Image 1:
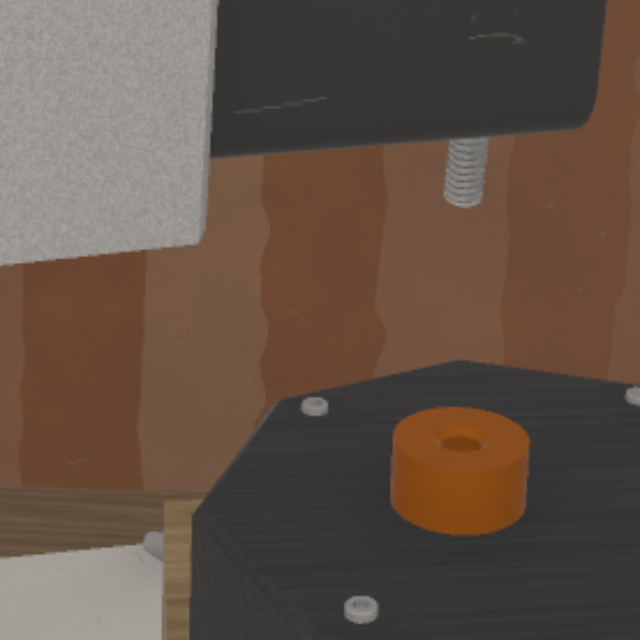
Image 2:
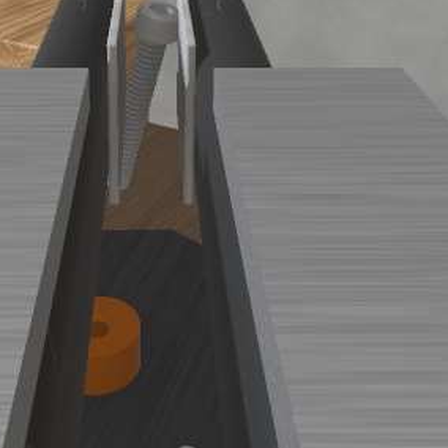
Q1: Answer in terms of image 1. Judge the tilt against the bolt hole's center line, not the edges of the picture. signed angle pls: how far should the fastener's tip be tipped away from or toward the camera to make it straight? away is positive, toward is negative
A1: -14.4°
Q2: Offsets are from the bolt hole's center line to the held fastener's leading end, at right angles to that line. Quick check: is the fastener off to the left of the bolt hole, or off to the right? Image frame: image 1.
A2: It's off to the left.
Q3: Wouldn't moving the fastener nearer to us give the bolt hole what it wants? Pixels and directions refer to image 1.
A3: No
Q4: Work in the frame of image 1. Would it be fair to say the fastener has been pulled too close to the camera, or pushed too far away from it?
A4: pulled
